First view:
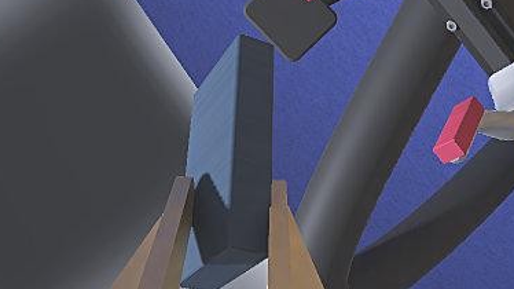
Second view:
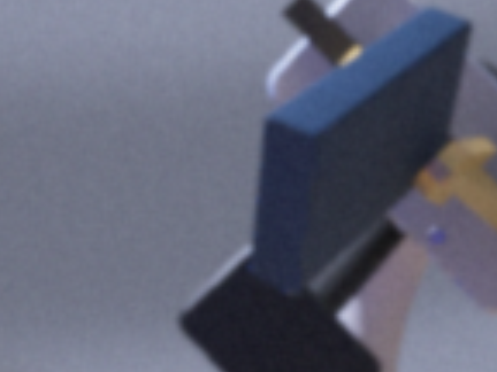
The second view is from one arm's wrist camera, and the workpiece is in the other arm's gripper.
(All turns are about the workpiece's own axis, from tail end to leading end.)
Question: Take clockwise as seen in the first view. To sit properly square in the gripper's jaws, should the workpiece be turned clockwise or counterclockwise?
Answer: counterclockwise
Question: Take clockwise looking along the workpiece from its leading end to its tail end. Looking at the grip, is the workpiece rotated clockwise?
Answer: no
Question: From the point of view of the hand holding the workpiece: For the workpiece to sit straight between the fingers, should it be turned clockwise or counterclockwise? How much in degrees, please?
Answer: counterclockwise, 26°
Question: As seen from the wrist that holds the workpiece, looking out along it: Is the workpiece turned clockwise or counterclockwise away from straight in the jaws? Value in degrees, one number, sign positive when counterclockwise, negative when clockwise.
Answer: -26
